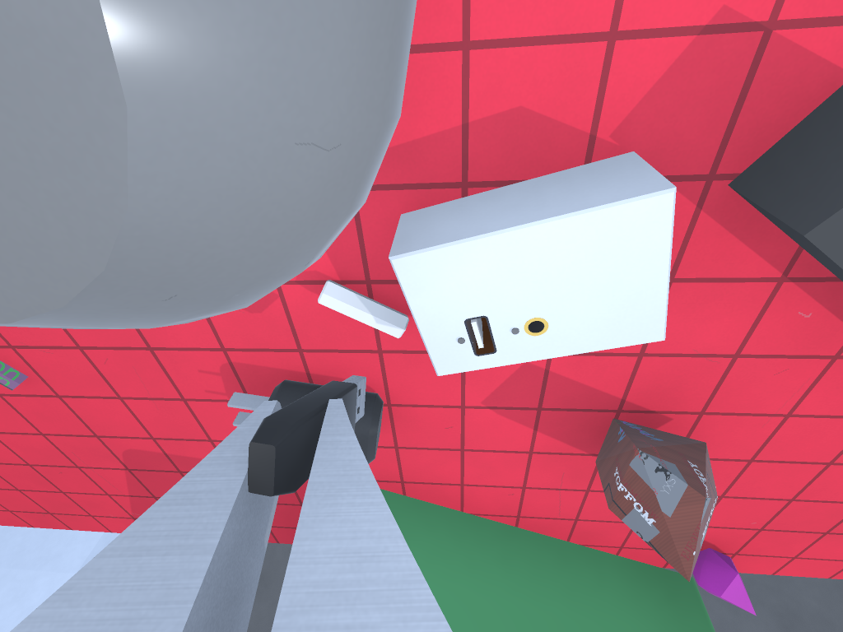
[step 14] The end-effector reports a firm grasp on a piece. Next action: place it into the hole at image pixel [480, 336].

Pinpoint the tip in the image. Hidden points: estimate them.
(358, 395)

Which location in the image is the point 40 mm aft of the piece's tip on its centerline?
(289, 447)

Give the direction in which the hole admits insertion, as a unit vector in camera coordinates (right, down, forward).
[0.08, -0.62, 0.78]

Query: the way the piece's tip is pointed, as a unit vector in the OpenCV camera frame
[0.19, -0.07, 0.98]

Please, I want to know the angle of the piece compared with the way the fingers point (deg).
36 degrees

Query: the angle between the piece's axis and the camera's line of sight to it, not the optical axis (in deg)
25 degrees

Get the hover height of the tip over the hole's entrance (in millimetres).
4.6 mm

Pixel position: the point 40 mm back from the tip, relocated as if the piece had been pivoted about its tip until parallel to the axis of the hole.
(321, 534)

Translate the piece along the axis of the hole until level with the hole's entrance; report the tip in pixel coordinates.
(361, 383)

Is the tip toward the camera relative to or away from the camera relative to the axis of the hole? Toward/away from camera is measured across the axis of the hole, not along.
away

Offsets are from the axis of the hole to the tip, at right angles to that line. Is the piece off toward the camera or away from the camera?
away from the camera

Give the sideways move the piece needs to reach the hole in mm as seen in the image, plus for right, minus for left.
+32.6 mm

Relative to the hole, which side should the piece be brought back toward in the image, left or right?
Right

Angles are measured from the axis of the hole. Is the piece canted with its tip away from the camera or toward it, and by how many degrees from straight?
Tip away from the camera, 33°

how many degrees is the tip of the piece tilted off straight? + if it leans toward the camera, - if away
-33°

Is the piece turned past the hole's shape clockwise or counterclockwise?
clockwise

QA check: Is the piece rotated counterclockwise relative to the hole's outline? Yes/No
No

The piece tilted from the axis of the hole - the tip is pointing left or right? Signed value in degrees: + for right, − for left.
10

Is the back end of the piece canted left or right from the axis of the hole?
left
